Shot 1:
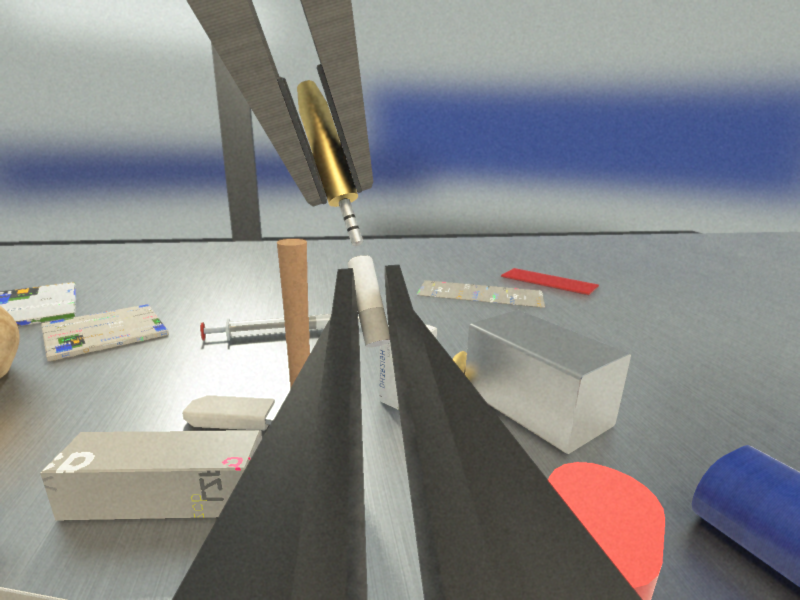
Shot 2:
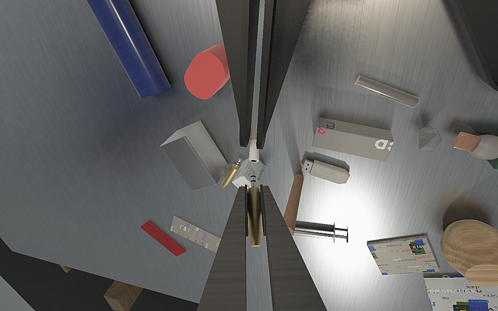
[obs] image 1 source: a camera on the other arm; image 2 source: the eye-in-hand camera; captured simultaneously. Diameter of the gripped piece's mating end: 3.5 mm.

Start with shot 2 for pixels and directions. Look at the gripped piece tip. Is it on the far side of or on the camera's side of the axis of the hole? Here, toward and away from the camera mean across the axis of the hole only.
far side
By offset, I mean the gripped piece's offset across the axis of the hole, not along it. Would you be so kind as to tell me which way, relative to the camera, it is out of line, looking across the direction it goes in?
Away from the camera
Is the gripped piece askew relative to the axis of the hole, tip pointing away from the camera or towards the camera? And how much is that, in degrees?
9° away
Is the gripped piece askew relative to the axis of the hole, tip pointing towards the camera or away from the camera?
away
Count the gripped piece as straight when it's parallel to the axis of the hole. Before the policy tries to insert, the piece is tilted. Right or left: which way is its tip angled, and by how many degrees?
Left, 5 degrees
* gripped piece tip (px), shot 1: [358, 244]
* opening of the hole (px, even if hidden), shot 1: [359, 260]
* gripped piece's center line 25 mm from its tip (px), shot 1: [332, 165]
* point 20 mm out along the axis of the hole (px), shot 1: [345, 197]
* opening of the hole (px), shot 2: [253, 160]
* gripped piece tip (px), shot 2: [252, 171]
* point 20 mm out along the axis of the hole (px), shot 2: [252, 189]
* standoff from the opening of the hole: 6.3 mm
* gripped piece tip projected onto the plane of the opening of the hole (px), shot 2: [253, 162]
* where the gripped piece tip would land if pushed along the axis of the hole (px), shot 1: [362, 264]
